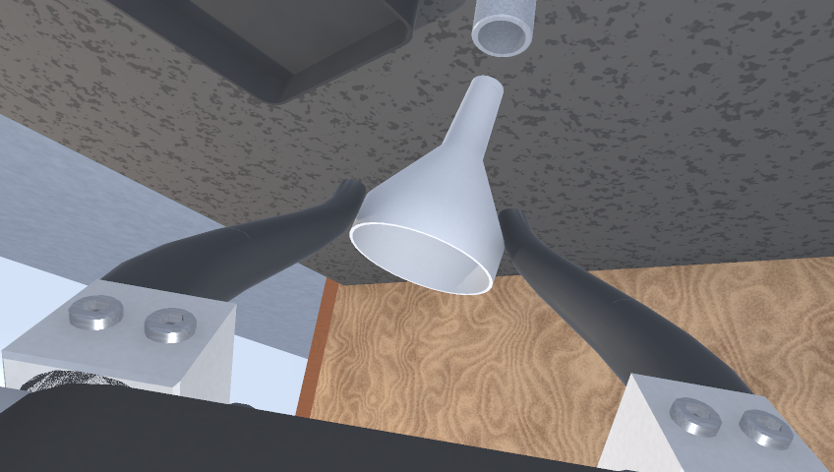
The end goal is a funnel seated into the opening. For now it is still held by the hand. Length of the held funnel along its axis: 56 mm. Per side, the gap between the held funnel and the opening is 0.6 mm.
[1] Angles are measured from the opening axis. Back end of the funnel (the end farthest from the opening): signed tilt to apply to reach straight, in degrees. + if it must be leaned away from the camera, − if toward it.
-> 2°
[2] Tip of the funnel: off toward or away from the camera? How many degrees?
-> Away, 2°
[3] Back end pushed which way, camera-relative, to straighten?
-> Away from the camera.
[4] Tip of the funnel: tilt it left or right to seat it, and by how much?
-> Left by 11°
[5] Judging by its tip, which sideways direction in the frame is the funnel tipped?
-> Right
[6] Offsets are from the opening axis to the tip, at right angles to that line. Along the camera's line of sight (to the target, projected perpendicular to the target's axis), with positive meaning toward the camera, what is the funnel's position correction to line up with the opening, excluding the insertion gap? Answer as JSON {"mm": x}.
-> {"mm": 10.3}
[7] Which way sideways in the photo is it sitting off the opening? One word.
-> left
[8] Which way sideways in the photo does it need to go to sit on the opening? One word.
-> right
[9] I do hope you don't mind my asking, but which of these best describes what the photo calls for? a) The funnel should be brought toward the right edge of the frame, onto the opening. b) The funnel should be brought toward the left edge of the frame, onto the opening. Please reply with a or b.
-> a
